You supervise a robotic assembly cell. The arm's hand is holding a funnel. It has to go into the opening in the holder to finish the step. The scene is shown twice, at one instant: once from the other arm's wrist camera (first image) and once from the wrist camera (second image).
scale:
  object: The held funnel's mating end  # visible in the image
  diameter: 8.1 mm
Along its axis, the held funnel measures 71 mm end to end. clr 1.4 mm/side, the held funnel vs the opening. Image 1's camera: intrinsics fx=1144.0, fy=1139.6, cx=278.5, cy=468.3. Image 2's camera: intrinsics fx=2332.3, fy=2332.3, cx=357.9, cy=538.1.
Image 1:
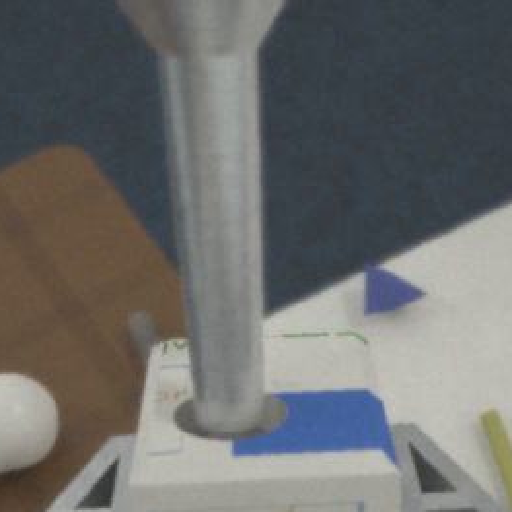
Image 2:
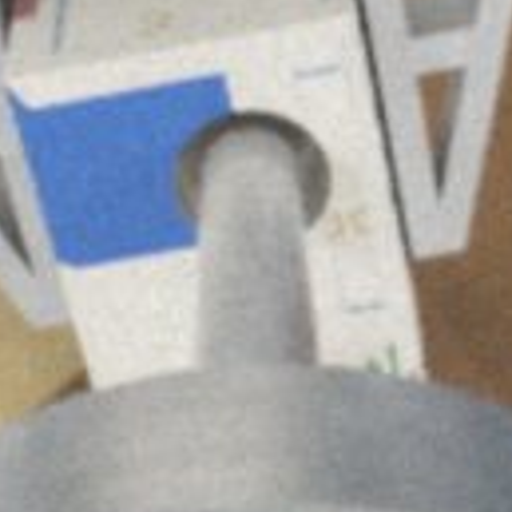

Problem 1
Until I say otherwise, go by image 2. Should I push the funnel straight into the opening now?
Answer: Yes. It's lined up and straight, so push it straight in.

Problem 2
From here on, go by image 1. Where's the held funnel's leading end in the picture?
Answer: [230, 416]

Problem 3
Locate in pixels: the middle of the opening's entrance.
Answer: [230, 413]

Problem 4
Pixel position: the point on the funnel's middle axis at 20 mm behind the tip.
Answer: [216, 208]

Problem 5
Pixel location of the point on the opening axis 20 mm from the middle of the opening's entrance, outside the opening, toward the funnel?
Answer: [217, 207]

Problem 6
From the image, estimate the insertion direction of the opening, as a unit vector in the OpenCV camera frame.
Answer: [0.03, 0.87, 0.49]

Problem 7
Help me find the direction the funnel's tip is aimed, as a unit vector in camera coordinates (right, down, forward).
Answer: [0.03, 0.87, 0.49]

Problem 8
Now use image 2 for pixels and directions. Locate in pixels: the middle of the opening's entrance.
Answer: [252, 182]

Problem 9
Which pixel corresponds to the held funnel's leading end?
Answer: [250, 171]

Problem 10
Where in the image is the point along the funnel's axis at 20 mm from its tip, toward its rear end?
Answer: [255, 324]

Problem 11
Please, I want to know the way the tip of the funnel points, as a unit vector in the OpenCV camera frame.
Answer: [-0.05, -0.60, 0.80]

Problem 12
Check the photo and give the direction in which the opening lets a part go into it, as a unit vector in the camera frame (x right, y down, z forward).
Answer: [-0.05, -0.60, 0.80]

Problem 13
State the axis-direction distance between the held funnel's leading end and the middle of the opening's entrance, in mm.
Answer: 0.1

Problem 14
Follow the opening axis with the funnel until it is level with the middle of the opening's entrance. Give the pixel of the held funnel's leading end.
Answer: [250, 170]

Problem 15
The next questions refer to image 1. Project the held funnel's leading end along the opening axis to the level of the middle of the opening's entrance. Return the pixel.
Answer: [230, 418]
